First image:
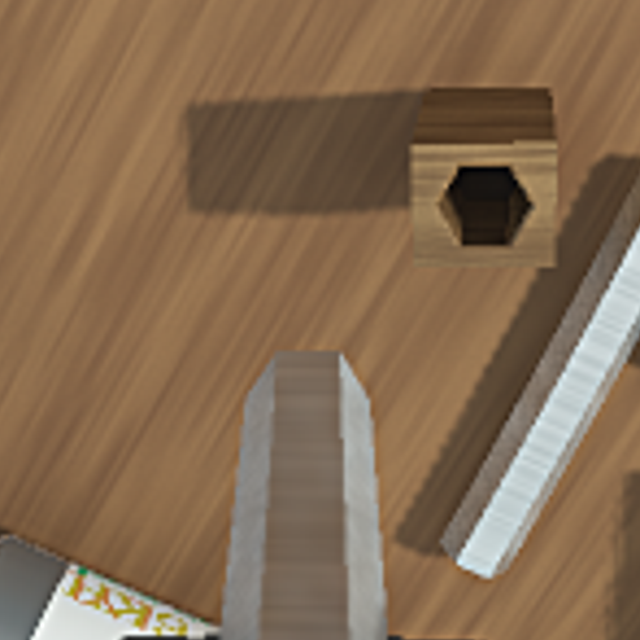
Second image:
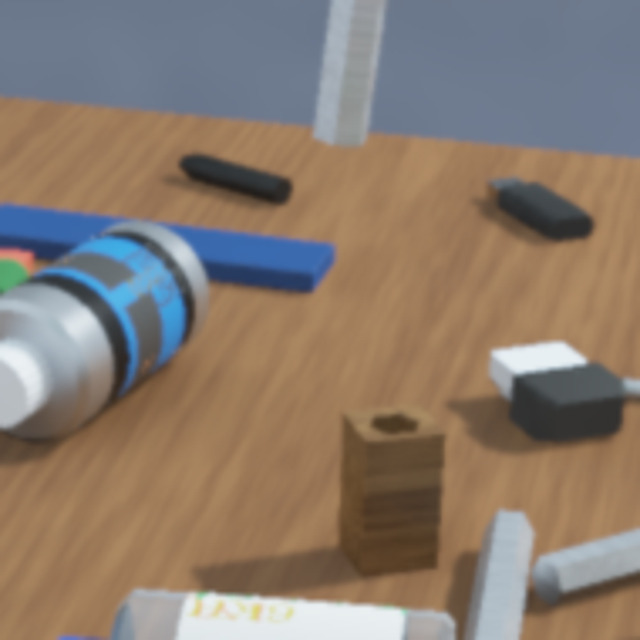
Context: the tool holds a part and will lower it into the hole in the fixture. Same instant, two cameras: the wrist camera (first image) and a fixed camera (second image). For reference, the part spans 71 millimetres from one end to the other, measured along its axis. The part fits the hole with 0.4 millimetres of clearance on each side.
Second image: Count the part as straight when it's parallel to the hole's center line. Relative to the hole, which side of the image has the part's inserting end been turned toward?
Left
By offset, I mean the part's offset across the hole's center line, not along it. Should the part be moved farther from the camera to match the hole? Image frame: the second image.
Yes
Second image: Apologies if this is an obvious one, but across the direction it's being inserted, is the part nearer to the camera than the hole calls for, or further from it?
nearer
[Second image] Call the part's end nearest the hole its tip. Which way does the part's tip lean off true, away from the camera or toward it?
Toward
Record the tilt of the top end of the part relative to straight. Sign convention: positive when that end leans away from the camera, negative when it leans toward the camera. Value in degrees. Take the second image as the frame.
3°
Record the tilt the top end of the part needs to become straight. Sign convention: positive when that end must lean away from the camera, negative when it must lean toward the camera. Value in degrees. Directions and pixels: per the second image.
-3°
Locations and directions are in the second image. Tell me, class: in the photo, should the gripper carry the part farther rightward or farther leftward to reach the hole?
It should carry it farther rightward.
